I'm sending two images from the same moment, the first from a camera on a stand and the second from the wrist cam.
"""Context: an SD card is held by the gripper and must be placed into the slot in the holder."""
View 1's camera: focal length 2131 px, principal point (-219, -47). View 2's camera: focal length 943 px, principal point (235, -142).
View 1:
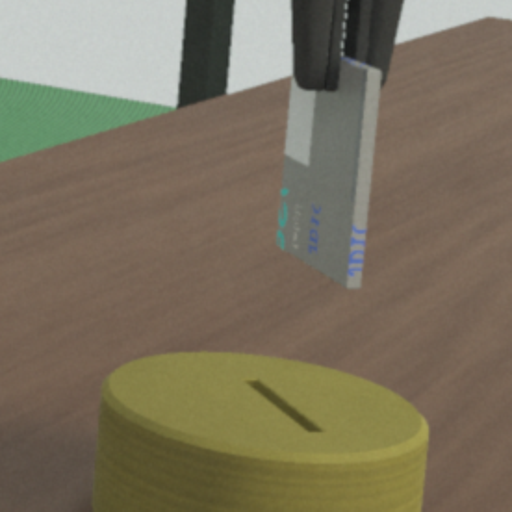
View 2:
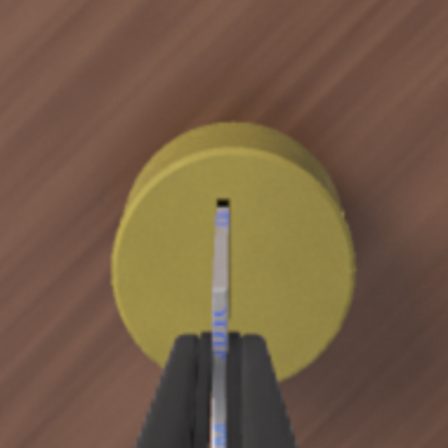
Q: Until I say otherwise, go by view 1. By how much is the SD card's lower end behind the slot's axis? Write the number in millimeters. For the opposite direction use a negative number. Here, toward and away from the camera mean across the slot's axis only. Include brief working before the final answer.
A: View 1: leading end at (316, 267), slot at (282, 404)
View 2: leading end at (222, 274), slot at (223, 259)
Let g be the gap along the axis, d the offset away from view 1's camera, and s the offset to the right in view 1
s ≈ 3.1 mm
In view 1 it looks 20.6 mm out along the axis: 0.95 g + 0.3 d = 20.6
In view 2 it looks 2.4 mm out along the axis: 0.39 g + 0.84 d - 0.38 s = 2.4
Solving: g = 23.8 mm, d = -6.8 mm
Answer: -6.8

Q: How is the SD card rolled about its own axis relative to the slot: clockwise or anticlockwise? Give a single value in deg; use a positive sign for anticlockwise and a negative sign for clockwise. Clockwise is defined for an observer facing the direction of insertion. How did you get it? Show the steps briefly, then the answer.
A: Across its leading end, its midline runs from (310, 266) to (323, 267)
Matched to the slot, that would run from (310, 266) to (323, 267)
So it's rolled about 0°
Answer: 0

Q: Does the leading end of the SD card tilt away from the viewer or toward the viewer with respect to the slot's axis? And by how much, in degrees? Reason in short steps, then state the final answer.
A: If it were straight, the SD card would be seen about 76° from end-on
It's seen about 76° from end-on
Its tail end leans 76 - 76 = 0°
Answer: 0°
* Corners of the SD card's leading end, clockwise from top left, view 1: (276, 245), (288, 246), (360, 289), (346, 289)
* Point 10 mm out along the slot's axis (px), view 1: (288, 341)
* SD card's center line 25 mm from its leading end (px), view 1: (332, 102)
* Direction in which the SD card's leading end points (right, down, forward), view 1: [-0.06, 0.99, 0.12]
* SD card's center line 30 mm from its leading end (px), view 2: (219, 365)
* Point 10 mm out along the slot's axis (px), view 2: (222, 282)
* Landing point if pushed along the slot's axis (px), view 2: (224, 222)
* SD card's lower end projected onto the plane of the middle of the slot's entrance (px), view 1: (302, 420)

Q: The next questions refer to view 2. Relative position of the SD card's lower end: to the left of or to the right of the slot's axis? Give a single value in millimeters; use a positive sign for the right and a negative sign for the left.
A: 0.0
